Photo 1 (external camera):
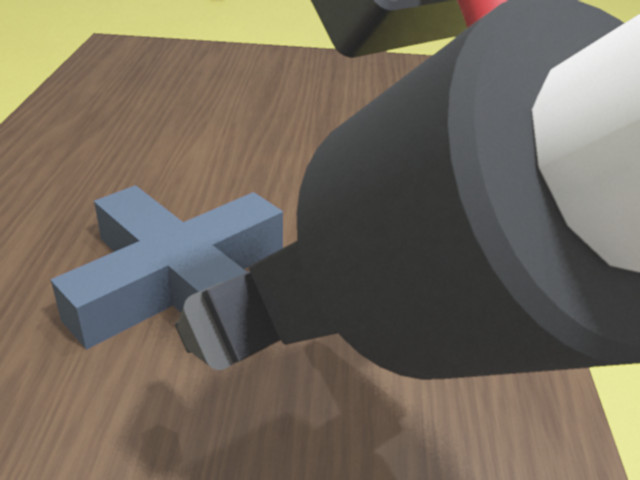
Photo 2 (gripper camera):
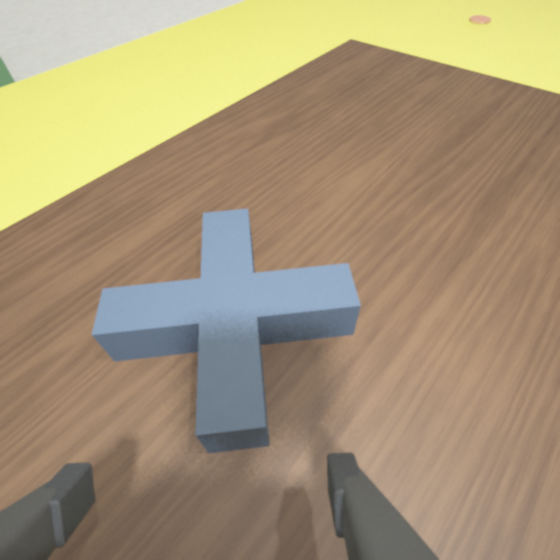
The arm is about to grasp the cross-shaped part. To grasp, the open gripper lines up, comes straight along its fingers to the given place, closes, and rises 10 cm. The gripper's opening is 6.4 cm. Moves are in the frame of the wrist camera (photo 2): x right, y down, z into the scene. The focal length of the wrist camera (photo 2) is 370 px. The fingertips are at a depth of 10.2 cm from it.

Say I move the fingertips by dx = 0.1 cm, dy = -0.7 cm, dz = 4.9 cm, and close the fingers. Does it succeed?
Yes

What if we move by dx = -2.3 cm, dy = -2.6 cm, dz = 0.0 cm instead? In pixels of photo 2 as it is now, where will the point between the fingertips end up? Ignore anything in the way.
(125, 382)

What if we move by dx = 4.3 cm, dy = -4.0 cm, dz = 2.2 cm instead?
(352, 323)

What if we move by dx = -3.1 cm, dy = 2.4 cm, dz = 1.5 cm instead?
(120, 529)

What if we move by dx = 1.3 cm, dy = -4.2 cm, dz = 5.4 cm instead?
(266, 309)
